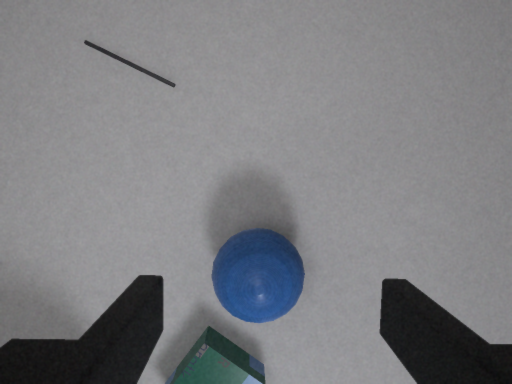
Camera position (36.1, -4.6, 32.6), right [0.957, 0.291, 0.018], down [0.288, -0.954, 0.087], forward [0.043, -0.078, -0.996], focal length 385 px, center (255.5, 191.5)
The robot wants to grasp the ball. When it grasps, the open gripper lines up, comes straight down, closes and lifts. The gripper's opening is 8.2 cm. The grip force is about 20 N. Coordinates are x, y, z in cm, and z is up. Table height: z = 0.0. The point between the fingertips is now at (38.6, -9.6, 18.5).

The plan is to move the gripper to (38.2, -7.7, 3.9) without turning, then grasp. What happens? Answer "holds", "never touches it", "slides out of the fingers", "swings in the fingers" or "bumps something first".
never touches it

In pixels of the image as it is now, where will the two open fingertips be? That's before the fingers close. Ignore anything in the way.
(208, 205) and (317, 207)

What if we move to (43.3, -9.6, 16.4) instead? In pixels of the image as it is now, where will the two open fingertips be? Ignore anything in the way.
(278, 315) and (465, 318)

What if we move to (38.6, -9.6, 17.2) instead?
(170, 292) and (369, 295)
